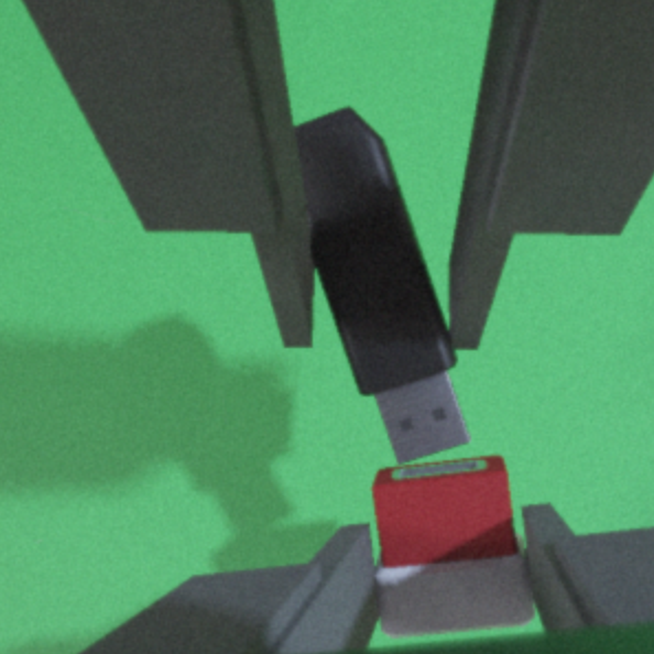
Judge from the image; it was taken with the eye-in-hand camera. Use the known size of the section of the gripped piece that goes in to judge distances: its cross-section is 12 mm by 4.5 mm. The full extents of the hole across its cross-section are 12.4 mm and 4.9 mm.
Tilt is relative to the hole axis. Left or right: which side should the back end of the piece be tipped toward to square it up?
Right
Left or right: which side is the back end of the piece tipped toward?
Left
